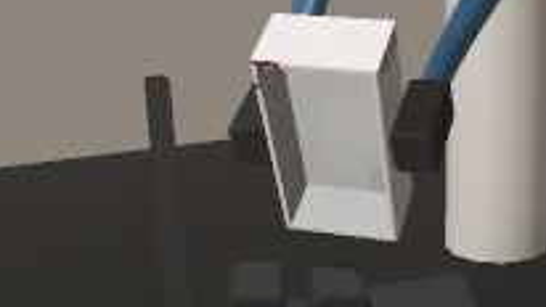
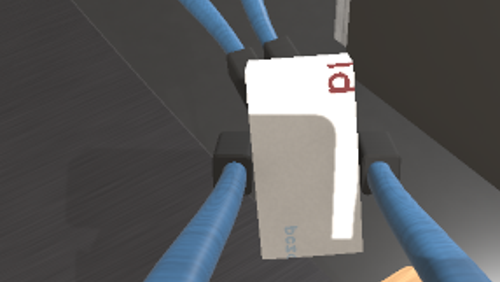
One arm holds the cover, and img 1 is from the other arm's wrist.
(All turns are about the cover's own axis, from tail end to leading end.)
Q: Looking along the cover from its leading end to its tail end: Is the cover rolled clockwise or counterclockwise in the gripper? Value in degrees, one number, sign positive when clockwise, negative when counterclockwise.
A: +4
